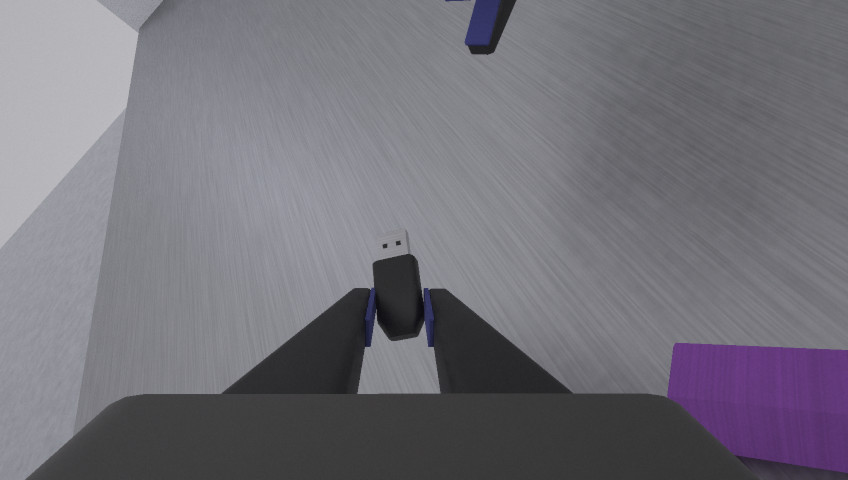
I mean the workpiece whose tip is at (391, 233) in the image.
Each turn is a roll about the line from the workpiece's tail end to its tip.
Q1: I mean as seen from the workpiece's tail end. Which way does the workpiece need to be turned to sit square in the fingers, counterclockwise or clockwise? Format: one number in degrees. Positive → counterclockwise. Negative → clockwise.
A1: -17
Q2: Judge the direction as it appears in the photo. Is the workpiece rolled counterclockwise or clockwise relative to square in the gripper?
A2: Counterclockwise
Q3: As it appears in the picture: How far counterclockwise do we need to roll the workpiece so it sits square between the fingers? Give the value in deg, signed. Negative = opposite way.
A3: -17
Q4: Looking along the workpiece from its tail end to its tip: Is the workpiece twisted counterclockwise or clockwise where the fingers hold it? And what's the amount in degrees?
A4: Counterclockwise, 17°
